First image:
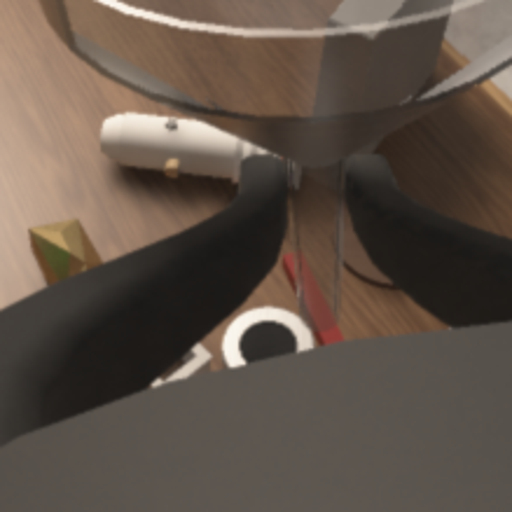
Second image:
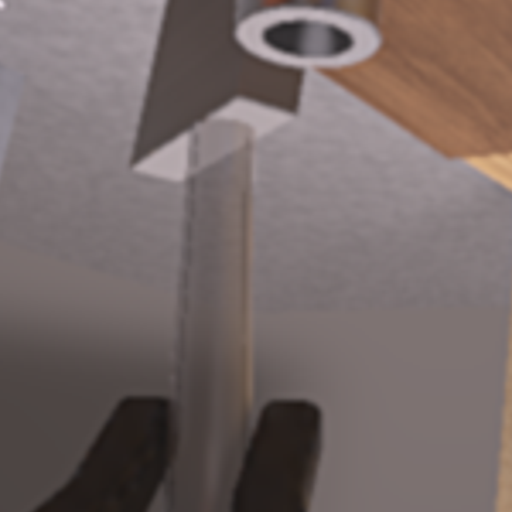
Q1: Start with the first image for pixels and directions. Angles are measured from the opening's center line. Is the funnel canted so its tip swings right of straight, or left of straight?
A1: Right

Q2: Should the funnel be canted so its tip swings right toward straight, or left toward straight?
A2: Left

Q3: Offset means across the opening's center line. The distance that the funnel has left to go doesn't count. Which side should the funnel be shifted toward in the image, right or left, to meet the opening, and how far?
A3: Left, 9.2 mm
